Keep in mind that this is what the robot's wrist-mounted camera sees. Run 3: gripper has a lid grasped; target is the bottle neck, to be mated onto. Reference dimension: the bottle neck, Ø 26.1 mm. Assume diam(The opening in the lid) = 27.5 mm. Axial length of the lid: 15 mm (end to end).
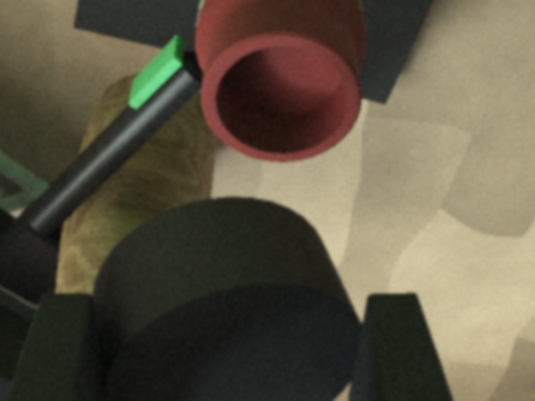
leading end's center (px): [211, 288]
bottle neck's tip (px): [281, 102]
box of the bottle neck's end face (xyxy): [204, 36, 359, 161]
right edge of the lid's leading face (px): [326, 270]
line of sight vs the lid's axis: 47 deg
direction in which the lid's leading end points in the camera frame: [-0.23, -0.58, 0.78]
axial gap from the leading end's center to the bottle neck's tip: 36.0 mm
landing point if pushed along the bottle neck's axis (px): [226, 122]
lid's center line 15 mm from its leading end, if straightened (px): [204, 382]
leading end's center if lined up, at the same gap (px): [281, 268]
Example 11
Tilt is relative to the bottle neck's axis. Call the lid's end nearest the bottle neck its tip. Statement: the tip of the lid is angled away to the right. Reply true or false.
false
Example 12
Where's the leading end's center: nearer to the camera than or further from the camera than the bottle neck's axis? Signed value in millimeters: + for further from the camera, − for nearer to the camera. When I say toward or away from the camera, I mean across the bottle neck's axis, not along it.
4.6
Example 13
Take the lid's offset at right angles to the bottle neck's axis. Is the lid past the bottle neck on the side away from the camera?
Yes
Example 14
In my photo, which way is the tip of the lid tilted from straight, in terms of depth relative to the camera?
Away from the camera
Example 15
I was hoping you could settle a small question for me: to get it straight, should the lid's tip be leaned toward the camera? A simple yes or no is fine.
Yes
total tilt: 16 deg
